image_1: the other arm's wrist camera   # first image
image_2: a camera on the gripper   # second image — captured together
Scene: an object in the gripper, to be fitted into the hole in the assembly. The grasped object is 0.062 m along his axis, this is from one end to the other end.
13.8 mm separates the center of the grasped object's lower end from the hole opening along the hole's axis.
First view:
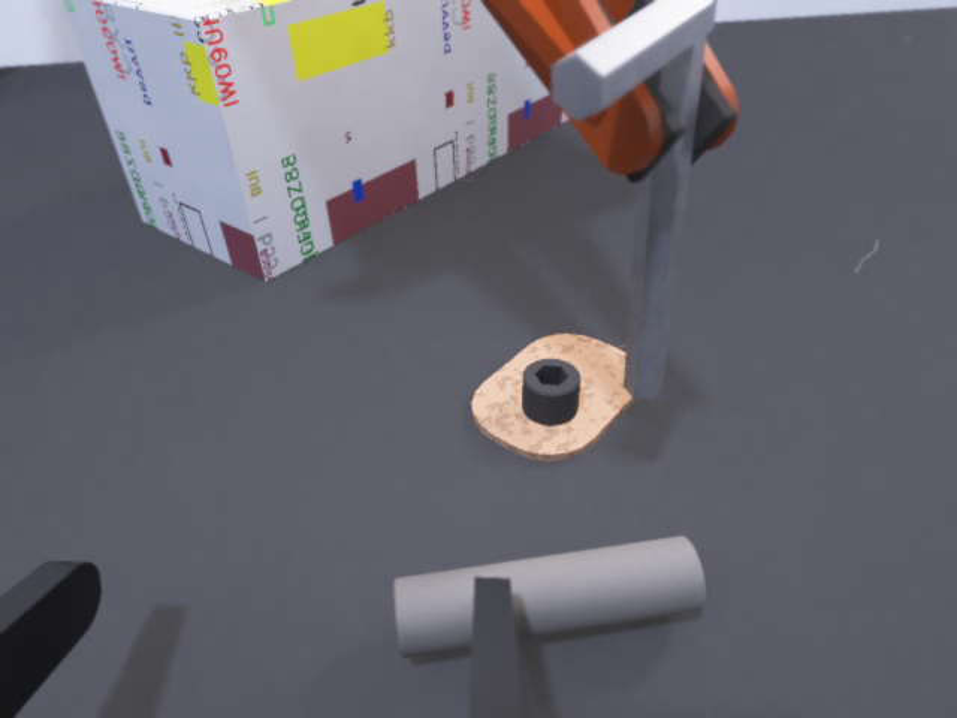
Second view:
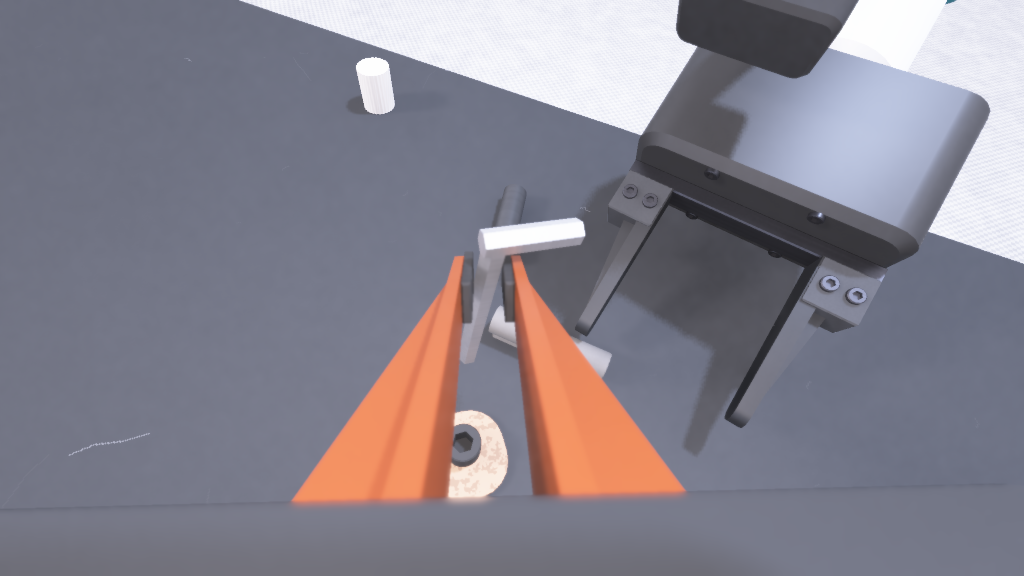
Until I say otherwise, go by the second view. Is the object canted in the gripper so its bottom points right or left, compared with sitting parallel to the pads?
Left
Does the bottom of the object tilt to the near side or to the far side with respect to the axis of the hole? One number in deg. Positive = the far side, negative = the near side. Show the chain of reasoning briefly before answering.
Bottom at [466, 356]
50 mm back along its center line: [489, 266]
If it were straight, that would be at [466, 269]
The difference has a component of 3.6 px to the far side
At about 3.43 px/mm, that's 3.6 / 3.43 = 1.0 mm
Its upper end leans asin(1.0 / 50) = 1° that way, so its bottom points to the near side
Answer: -1
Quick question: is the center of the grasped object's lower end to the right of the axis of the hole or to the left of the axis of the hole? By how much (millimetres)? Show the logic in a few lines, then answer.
Bottom at [466, 356], hole at [462, 442]
Gap along the axis ≈ 13.8 mm
Pushed straight in, it lands at [466, 371]
Its miss has a component of 5.1 px right
Scale that way ≈ 2.93 px/mm
Offset = 5.1 / 2.93 = 1.7 mm
Answer: Right, 1.7 mm
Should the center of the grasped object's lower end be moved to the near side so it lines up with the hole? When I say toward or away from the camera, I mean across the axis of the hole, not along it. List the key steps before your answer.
The second view: bottom at [466, 356], hole at [462, 442]
The first view: bottom at [642, 388], hole at [551, 375]
Let g be the gap along the axis, d the offset away from the second view's camera, and s the offset to the right in the second view
s ≈ 1.7 mm
In the second view it looks 26.8 mm out along the axis: 0.23 g + 0.97 d - 0.02 s = 26.8
In the first view it looks -1.4 mm out along the axis: 0.77 g - 0.46 d - 0.44 s = -1.4
Solving: g = 13.7 mm, d = 24.4 mm
Answer: Yes
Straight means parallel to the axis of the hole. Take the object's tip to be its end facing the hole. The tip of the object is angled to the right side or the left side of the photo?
It is angled to the left side.
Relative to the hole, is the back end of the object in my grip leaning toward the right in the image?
Yes
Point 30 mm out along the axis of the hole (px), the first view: [558, 248]
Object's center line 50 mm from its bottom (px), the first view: [670, 101]
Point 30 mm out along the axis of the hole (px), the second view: [461, 414]
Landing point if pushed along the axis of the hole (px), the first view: [633, 445]
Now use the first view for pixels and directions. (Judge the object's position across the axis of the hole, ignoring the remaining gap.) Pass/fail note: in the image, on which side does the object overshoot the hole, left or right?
Right
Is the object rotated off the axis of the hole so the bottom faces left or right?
Right
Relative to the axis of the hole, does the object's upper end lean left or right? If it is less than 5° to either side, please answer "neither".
neither
